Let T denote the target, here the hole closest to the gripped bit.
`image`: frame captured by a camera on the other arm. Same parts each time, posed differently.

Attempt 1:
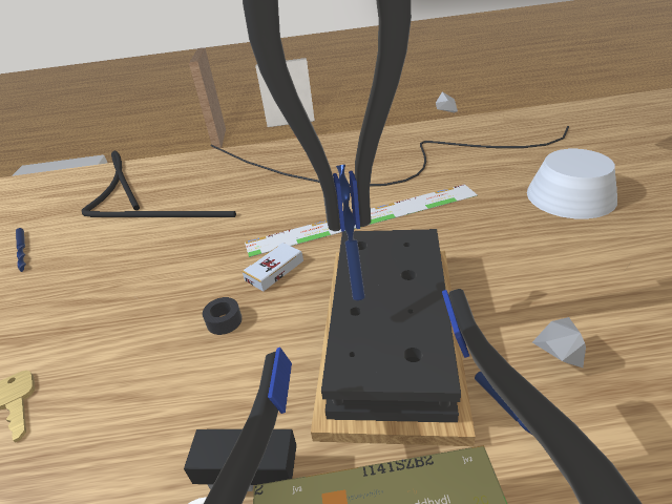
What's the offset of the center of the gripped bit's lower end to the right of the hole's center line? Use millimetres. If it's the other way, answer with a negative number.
2.3
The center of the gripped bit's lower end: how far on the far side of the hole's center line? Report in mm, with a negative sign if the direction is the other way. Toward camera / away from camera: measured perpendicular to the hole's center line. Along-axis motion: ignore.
-9.2
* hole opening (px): [355, 311]
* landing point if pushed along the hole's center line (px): [361, 324]

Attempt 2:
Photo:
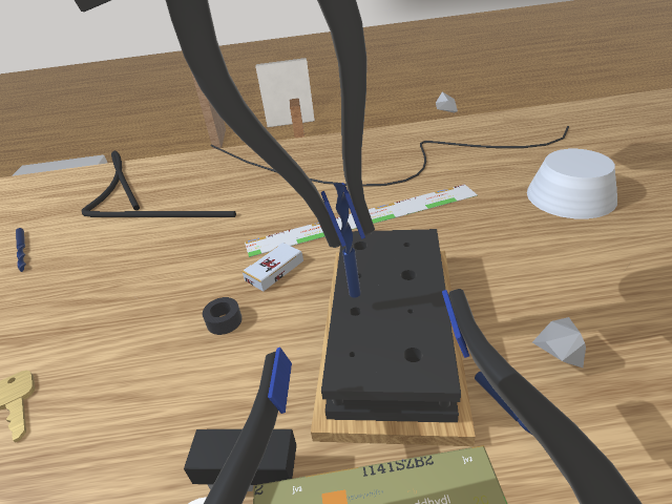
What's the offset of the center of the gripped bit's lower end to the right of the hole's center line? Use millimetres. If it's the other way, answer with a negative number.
0.7
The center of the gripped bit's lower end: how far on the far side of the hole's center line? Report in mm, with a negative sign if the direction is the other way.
1.5
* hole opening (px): [355, 311]
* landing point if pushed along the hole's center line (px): [356, 309]

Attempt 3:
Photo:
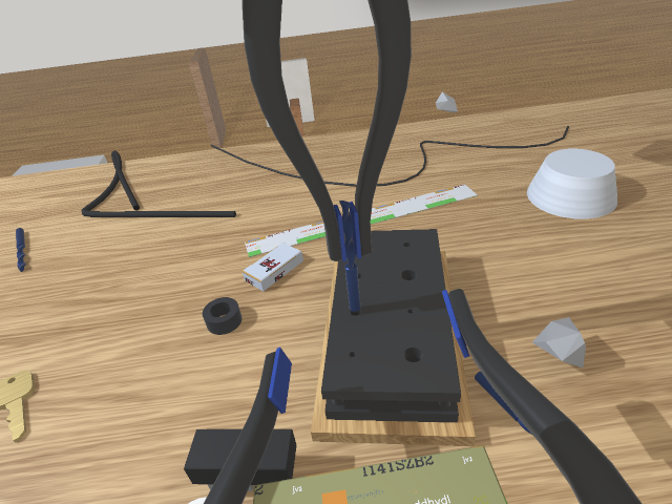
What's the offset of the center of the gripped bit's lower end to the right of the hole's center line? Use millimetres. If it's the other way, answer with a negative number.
0.0
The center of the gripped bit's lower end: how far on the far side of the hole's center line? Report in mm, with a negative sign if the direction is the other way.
0.0
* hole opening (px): [355, 311]
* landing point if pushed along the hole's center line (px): [355, 311]

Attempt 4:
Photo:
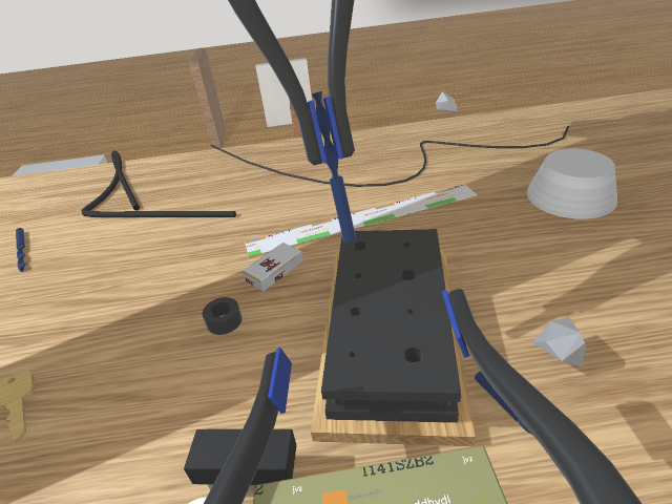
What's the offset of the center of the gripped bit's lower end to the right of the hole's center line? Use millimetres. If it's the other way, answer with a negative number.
0.7
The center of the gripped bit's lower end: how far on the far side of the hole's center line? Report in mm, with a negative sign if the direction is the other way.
-4.2
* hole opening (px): [355, 311]
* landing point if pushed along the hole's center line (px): [357, 317]

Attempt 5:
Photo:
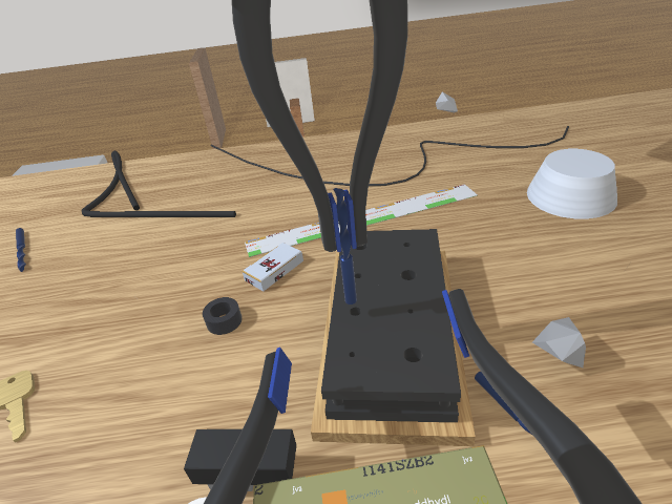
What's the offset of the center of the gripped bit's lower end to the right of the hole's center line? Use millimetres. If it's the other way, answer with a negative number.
-1.7
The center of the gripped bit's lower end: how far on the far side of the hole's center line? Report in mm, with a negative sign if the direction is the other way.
-2.9
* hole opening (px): [355, 311]
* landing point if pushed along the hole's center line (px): [352, 315]

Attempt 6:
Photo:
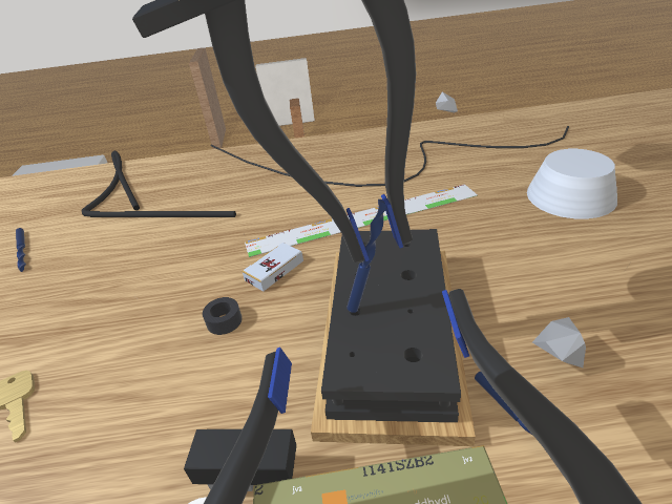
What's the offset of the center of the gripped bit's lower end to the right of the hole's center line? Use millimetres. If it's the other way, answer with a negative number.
-1.5
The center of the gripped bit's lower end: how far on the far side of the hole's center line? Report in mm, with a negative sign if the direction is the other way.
-0.3
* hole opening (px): [355, 311]
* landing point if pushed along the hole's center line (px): [352, 312]
